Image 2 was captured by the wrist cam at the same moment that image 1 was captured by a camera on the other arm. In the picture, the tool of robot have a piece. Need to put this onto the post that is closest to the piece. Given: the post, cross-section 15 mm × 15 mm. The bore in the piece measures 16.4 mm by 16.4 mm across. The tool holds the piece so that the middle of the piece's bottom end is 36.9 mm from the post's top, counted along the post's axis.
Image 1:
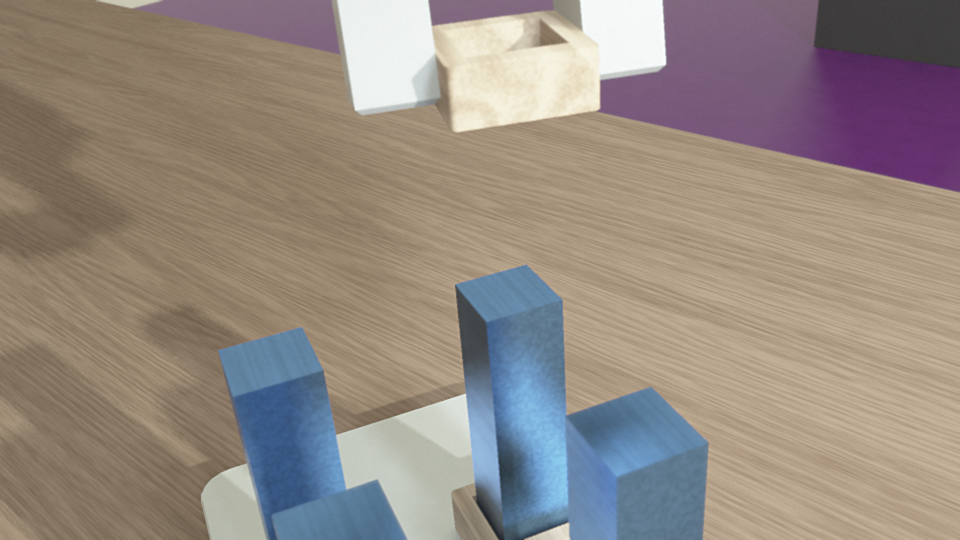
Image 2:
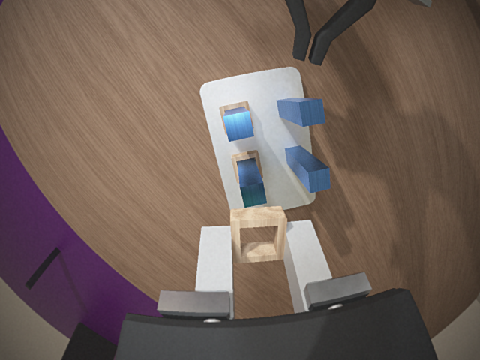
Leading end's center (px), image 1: x=508, y=98
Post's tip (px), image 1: x=507, y=291
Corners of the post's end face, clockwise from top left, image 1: x=454, y=284, x=526, y=264, x=562, y=299, x=486, y=322
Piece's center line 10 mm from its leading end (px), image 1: x=504, y=38
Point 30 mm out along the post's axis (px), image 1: x=497, y=139
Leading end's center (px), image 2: x=256, y=228
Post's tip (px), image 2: x=253, y=195
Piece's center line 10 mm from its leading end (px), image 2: x=258, y=241
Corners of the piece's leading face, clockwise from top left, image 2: x=230, y=208, x=282, y=205, x=279, y=246, x=233, y=249
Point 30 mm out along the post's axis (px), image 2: x=259, y=221
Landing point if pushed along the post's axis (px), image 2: x=250, y=195
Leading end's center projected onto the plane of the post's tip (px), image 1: x=519, y=290

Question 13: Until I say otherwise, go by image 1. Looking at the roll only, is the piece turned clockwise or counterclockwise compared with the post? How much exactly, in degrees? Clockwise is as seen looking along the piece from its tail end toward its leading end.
Clockwise, 10.0 deg

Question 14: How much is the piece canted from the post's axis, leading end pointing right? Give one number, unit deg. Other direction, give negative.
0.0

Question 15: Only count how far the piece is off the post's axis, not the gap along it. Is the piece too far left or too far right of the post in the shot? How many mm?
Right, 2.2 mm

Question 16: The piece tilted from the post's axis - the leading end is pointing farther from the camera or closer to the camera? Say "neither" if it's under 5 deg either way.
neither

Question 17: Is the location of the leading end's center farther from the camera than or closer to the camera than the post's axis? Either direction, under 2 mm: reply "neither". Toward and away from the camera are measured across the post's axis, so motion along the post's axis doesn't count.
neither

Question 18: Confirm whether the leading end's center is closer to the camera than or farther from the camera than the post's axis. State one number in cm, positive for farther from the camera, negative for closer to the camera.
0.02
